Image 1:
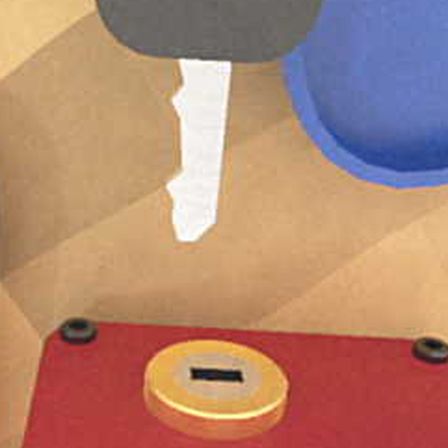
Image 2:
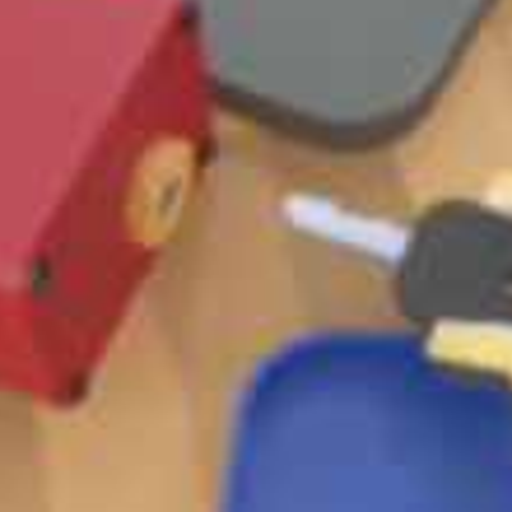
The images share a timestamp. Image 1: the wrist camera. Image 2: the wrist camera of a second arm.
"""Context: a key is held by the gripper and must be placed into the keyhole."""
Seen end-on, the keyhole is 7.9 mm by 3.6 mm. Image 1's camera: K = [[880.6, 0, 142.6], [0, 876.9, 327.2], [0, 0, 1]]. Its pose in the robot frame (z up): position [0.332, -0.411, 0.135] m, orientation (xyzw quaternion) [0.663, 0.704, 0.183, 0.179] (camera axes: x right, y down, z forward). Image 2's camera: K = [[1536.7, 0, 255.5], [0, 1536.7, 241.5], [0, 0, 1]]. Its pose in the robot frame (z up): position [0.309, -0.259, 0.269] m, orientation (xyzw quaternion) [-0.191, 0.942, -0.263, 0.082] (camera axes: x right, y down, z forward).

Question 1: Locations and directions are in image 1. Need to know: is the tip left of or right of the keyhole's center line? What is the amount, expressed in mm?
left, 6.4 mm
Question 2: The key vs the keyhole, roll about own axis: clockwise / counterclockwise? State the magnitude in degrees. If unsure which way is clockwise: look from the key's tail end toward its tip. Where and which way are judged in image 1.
0 degrees
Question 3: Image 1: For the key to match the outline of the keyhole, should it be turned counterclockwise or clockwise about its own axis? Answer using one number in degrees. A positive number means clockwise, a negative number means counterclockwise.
0
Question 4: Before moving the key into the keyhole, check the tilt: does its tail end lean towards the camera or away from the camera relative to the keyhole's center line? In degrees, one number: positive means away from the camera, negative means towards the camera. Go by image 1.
2
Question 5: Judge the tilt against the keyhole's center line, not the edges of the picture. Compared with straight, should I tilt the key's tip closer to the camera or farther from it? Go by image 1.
Farther from the camera.
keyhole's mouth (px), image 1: [216, 375]
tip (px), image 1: [186, 236]
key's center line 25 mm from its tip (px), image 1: [202, 48]
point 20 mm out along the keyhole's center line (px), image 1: [230, 254]
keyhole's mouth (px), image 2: [168, 195]
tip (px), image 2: [287, 205]
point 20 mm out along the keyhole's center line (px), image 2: [263, 228]
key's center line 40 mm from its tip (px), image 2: [486, 277]
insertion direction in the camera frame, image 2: [-0.91, -0.32, 0.25]
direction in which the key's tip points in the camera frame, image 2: [-0.91, -0.34, 0.22]
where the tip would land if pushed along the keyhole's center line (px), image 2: [182, 170]
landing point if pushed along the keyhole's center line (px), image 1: [173, 372]
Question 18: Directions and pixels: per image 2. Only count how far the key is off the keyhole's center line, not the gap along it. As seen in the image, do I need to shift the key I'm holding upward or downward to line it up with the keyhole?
downward
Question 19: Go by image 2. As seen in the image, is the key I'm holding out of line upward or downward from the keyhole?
upward
